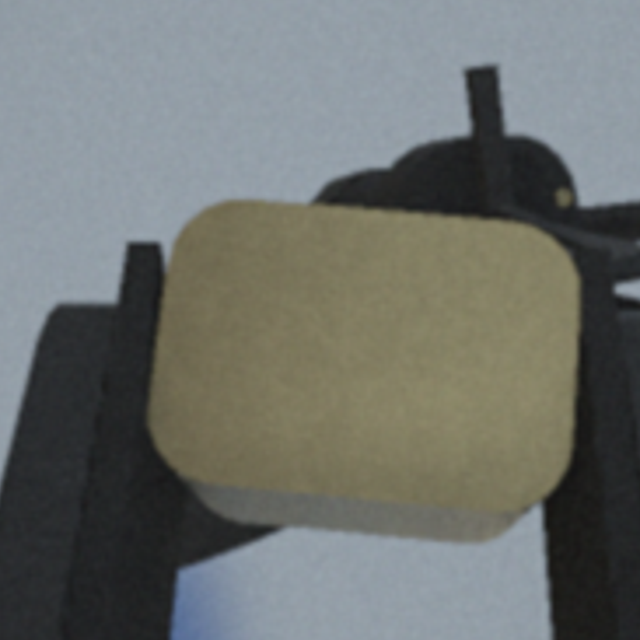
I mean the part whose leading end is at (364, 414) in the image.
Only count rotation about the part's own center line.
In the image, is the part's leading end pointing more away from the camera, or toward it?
away
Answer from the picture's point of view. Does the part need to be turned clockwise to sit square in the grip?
no
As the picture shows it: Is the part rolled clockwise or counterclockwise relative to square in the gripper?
clockwise
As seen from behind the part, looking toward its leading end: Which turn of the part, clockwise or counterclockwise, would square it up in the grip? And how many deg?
counterclockwise, 4 degrees
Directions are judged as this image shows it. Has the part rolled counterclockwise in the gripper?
no
